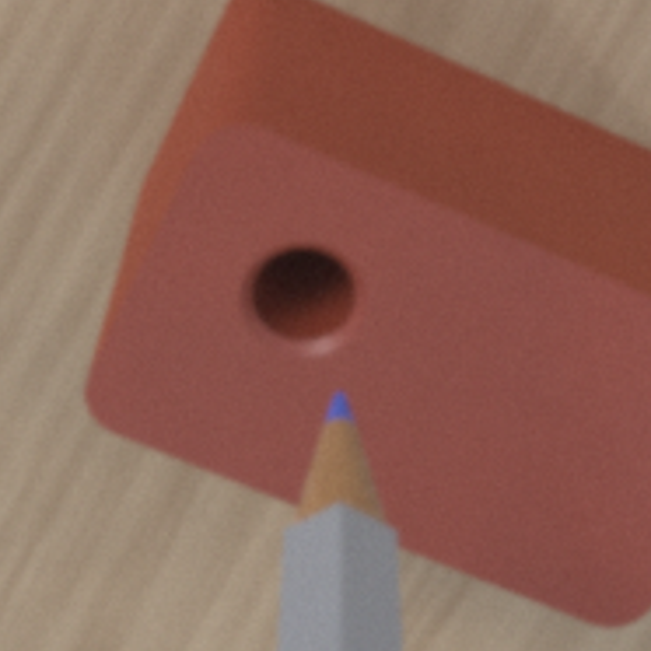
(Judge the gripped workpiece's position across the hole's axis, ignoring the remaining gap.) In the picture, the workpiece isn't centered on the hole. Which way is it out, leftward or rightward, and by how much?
Rightward, 3.5 mm

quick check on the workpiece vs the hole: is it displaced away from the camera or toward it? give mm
toward the camera, 3.3 mm

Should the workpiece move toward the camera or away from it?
away
